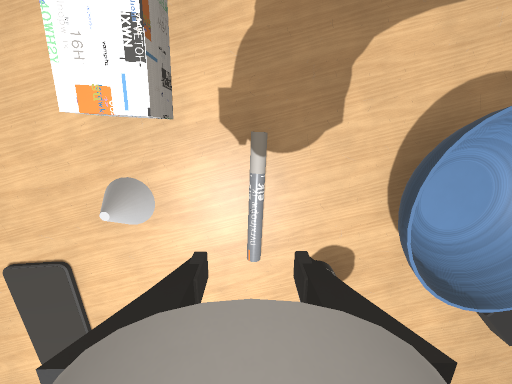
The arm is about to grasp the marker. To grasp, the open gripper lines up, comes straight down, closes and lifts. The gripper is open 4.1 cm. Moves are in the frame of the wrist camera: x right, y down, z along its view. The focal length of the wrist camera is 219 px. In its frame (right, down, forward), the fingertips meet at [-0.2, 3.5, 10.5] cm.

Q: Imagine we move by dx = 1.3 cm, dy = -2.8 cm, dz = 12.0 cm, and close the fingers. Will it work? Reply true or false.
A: false

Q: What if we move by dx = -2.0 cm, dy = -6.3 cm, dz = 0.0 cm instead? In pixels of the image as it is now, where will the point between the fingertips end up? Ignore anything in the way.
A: [209, 132]

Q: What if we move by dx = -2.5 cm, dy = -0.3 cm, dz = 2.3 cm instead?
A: [208, 245]

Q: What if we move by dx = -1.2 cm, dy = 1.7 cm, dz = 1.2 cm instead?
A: [229, 288]

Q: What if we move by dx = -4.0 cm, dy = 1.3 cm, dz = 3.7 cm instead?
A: [190, 265]

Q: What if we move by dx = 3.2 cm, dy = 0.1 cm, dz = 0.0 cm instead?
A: [318, 266]

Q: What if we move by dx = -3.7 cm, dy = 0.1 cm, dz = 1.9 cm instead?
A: [185, 254]

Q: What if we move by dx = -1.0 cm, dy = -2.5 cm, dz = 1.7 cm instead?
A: [234, 208]

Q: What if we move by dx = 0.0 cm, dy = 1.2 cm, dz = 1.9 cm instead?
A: [251, 274]
